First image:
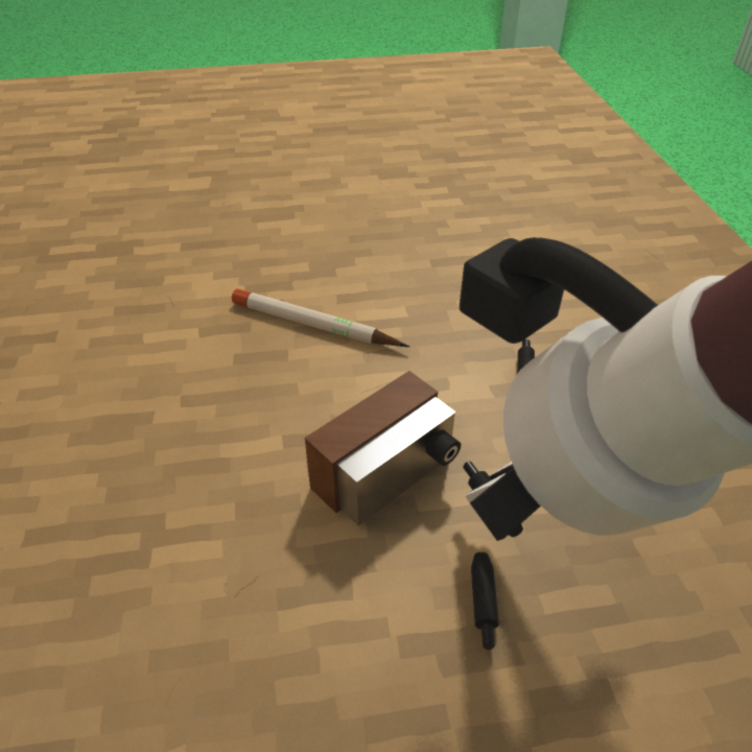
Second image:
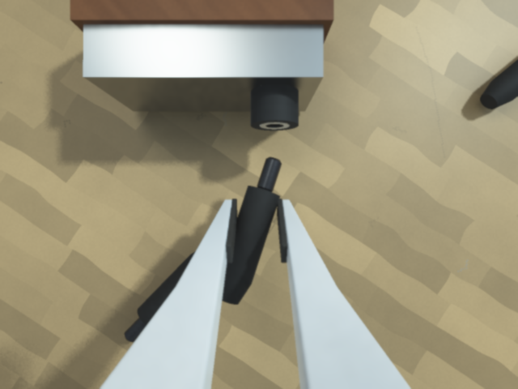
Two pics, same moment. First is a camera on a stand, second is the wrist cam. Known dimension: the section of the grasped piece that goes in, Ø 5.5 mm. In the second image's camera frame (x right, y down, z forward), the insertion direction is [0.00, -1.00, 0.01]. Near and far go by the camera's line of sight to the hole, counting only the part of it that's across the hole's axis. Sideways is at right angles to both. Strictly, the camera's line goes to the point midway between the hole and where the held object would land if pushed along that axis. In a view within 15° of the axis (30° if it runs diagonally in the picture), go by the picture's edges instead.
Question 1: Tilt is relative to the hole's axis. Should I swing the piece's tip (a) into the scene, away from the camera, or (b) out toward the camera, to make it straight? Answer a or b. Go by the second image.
b
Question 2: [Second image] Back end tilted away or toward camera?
toward
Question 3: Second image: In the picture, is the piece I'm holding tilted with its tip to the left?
No
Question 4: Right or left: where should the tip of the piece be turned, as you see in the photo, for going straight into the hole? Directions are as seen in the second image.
left
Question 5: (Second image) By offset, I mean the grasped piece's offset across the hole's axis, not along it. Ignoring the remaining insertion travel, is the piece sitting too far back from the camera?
No.
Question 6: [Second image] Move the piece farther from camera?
Yes
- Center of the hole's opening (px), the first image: (450, 453)
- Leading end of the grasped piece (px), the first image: (466, 464)
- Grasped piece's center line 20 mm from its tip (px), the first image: (486, 491)
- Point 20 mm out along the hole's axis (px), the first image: (479, 476)
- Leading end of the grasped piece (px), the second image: (274, 158)
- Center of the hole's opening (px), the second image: (274, 125)
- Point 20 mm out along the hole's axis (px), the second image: (274, 186)
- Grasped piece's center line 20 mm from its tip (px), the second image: (255, 217)
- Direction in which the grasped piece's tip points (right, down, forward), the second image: [0.31, -0.95, 0.08]
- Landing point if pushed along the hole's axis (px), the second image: (274, 124)
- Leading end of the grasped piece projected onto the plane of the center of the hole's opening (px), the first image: (451, 451)
